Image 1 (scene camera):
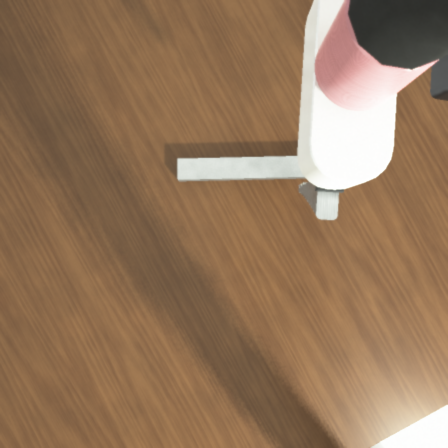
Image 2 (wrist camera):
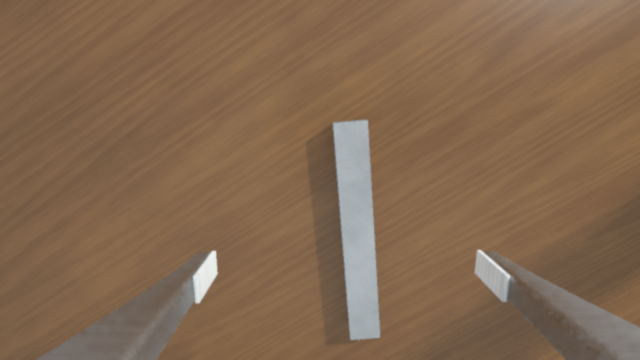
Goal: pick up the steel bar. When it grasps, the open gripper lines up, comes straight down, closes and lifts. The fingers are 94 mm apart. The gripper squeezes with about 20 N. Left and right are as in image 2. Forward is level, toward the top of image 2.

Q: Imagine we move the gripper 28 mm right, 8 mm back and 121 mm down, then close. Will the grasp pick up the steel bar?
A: Yes.

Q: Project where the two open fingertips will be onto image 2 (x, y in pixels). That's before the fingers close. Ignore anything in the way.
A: (306, 195) and (434, 195)

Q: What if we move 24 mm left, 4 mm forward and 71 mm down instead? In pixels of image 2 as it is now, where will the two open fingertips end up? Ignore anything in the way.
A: (211, 199) and (375, 199)

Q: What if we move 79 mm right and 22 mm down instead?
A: (415, 238) and (632, 237)
